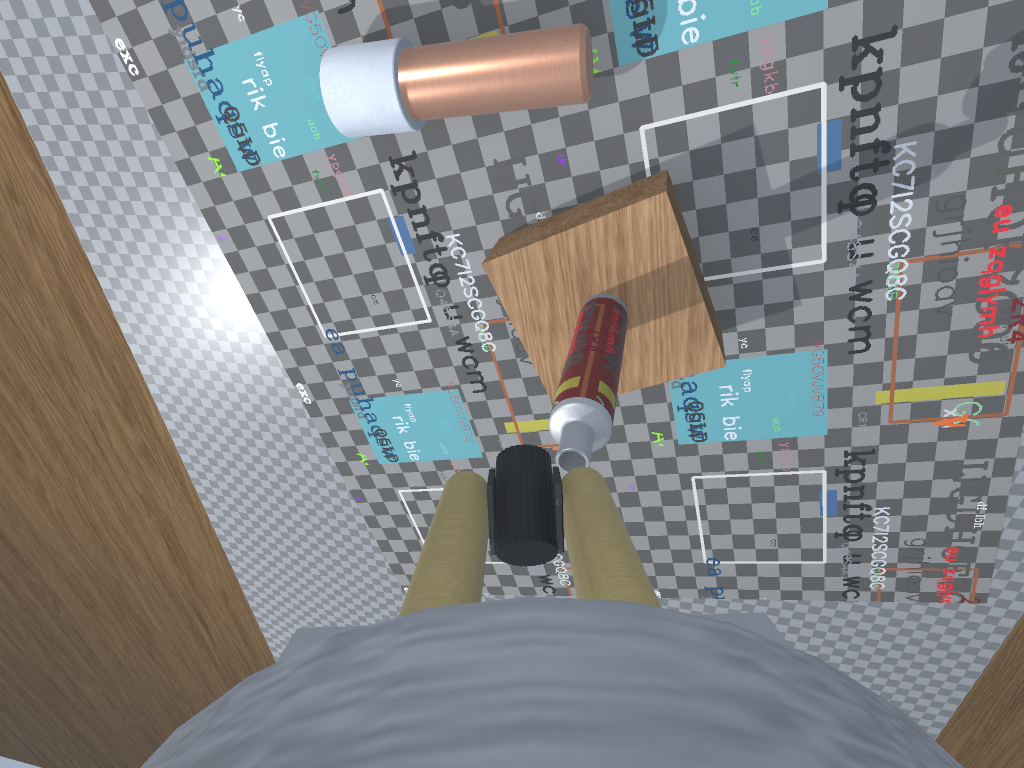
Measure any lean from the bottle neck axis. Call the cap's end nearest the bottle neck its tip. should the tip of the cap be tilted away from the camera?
yes
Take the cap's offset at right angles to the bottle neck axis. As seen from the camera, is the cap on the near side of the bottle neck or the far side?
near
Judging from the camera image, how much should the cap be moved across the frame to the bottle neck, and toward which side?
14.6 mm toward the right
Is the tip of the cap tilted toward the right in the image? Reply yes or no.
no
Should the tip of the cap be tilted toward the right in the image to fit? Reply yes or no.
yes
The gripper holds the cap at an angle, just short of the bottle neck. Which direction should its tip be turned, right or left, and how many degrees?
Right, 16 degrees
